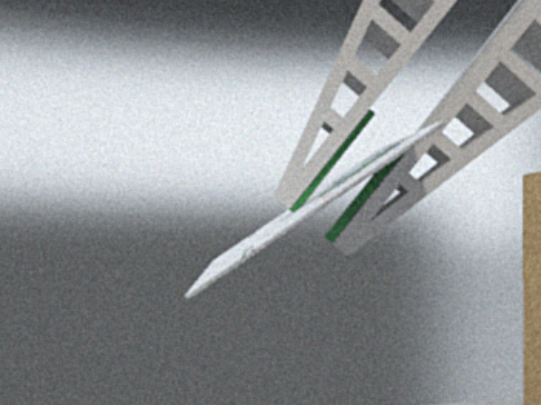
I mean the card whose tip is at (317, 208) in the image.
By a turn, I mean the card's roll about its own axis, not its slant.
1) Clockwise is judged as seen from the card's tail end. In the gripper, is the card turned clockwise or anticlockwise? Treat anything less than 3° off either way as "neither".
anticlockwise
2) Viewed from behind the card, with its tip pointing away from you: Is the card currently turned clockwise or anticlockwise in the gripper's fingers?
anticlockwise
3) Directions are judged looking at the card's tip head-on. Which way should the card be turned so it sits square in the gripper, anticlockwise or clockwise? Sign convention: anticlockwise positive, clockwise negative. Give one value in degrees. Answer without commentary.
17
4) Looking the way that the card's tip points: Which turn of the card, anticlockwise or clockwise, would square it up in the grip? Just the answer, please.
clockwise
